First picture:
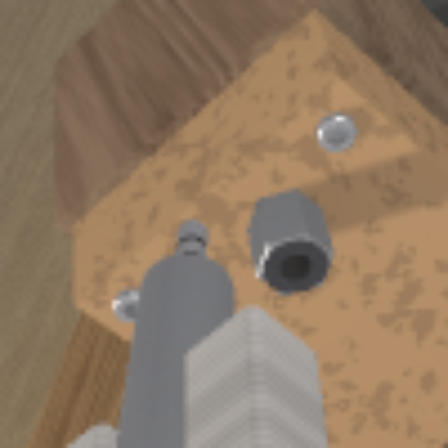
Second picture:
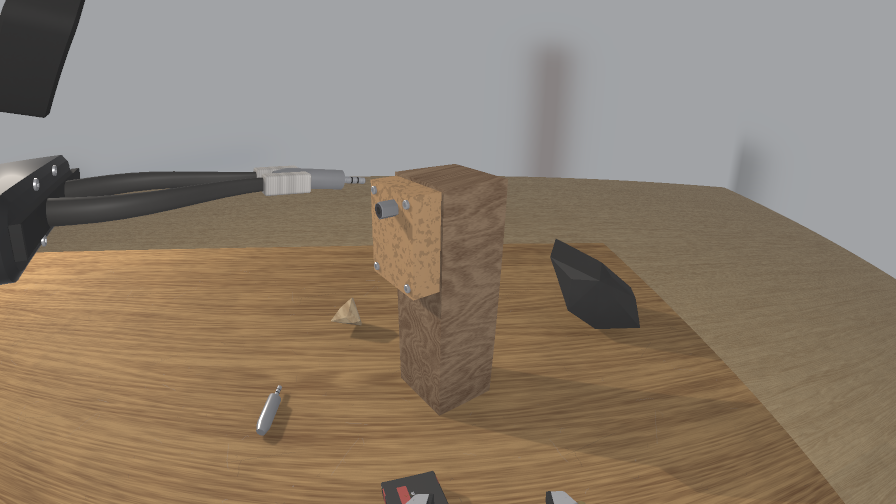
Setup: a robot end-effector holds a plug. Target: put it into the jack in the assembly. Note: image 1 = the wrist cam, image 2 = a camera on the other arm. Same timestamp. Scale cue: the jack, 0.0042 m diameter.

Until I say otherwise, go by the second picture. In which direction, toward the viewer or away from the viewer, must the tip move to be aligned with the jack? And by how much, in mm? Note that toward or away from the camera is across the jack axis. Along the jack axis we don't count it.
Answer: Away, 4 mm
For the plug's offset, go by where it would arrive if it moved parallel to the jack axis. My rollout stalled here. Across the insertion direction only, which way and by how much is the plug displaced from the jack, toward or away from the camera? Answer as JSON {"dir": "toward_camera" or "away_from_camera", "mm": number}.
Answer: {"dir": "toward_camera", "mm": 4}
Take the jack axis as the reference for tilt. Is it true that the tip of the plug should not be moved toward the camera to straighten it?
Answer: No
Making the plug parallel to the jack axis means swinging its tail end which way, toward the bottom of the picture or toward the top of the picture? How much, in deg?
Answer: Down, 10°
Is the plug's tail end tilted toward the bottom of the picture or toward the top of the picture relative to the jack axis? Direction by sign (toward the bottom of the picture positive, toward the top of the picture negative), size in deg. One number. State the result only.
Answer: -10
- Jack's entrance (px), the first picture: [295, 267]
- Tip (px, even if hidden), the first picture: [193, 231]
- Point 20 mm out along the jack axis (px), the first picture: [320, 373]
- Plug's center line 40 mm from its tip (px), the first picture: [173, 442]
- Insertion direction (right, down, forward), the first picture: [-0.04, -0.46, 0.89]
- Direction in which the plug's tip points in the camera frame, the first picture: [0.09, -0.34, 0.94]
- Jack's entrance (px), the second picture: [378, 210]
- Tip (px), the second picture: [364, 180]
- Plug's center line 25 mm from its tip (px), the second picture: [321, 179]
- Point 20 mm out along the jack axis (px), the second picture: [345, 217]
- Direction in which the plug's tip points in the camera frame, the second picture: [0.78, -0.05, 0.63]
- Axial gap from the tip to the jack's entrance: 8 mm
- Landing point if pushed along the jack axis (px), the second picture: [376, 178]
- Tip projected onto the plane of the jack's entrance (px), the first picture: [188, 194]
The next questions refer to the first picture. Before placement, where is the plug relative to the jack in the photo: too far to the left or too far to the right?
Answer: It's too far to the left.
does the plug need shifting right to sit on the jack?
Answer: yes
